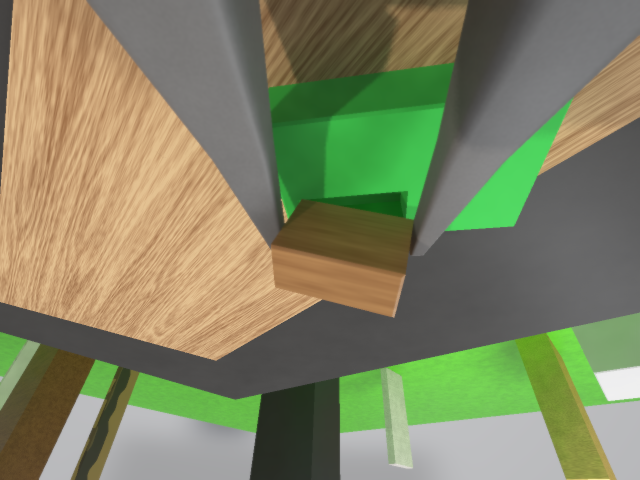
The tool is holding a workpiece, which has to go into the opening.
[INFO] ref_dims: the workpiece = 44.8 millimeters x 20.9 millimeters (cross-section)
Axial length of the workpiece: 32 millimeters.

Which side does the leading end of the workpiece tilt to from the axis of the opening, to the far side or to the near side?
far side
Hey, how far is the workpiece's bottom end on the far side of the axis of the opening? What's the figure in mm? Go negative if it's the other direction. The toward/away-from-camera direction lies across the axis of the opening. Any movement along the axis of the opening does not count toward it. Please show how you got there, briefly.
Leading end at (353, 228), opening at (353, 214)
Gap along the axis ≈ 9.8 mm
Pushed straight in, it lands at (353, 212)
Its miss has a component of 1.8 px to the near side
Scale that way ≈ 1.62 px/mm
Offset = 1.8 / 1.62 = 1.1 mm
So: -1.1
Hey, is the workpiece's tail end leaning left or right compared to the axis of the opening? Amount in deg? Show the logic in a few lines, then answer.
Leading end at (353, 228)
30 mm back along its center line: (334, 278)
If it were straight, that would be at (356, 291)
The difference has a component of 21.2 px left
At about 2.86 px/mm, that's 21.2 / 2.86 = 7.4 mm
Its tail end leans asin(7.4 / 30) = 14° that way, so its leading end points right
So: 14 deg left
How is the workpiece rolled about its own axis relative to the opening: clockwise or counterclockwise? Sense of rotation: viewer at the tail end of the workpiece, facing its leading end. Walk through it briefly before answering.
Across its leading end, its midline runs from (304, 219) to (406, 239)
Matched to the opening, that would run from (305, 224) to (407, 233)
So it's rolled about 7° clockwise
So: clockwise
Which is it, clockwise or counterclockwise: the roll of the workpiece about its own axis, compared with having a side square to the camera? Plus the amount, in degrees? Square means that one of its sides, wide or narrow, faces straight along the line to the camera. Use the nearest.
12 deg counterclockwise
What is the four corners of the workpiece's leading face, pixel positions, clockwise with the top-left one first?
(304, 200), (411, 219), (402, 257), (305, 236)
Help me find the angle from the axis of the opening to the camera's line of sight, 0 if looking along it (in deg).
46
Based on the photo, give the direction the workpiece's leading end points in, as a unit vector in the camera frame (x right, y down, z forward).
[0.30, -0.59, 0.75]
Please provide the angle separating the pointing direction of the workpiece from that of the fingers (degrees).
79
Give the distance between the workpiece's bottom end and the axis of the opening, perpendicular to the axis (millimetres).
1.1
